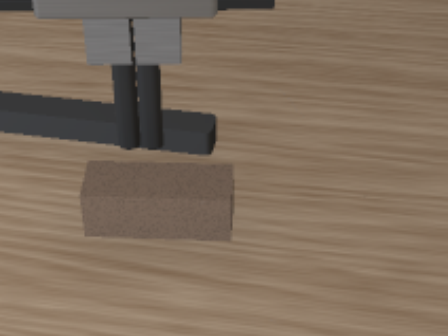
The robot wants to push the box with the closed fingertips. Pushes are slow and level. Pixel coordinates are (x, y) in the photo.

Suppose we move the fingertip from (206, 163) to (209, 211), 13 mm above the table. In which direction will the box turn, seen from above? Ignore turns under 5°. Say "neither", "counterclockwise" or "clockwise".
clockwise
